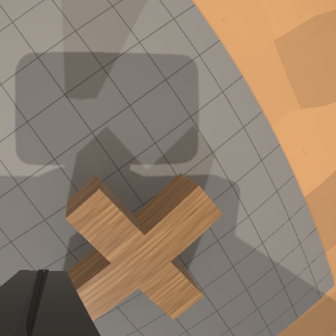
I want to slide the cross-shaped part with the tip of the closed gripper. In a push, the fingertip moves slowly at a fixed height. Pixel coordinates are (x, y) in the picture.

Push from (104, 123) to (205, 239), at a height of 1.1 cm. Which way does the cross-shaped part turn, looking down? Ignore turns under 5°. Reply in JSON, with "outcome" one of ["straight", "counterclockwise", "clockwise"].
{"outcome": "clockwise"}
